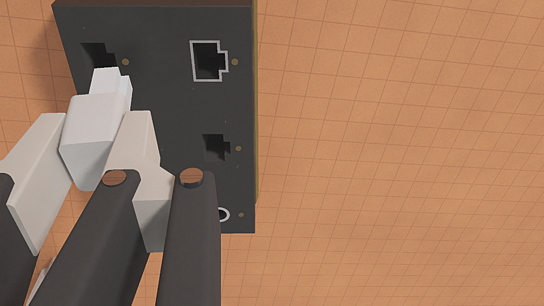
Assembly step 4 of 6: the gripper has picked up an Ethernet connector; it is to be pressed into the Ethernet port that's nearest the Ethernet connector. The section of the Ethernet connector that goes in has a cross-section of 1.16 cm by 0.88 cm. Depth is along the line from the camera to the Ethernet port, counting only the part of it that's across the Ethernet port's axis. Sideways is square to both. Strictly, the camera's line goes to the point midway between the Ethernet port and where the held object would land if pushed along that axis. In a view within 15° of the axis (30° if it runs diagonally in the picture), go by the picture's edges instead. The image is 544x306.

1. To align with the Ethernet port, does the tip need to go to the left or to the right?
Left
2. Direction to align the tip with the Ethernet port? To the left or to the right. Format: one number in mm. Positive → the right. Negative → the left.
-6
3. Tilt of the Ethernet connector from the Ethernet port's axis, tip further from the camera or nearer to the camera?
Nearer
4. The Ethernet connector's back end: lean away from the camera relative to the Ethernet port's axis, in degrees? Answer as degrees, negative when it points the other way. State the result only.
3
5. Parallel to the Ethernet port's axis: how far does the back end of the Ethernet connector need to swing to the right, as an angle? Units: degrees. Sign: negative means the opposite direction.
-9
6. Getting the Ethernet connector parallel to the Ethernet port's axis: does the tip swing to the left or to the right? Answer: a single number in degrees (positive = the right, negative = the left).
9
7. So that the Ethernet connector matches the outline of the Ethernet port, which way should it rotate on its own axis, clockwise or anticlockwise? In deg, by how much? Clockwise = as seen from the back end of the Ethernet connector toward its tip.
Clockwise, 2 deg
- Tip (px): (111, 83)
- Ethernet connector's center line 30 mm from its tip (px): (98, 158)
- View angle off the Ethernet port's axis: 33 deg
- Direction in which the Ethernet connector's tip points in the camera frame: [-0.13, -0.73, 0.68]
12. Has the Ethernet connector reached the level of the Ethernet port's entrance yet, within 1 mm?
No
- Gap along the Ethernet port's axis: 8 mm
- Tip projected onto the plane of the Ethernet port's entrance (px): (118, 69)
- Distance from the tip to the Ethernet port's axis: 7 mm
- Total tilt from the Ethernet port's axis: 10 deg
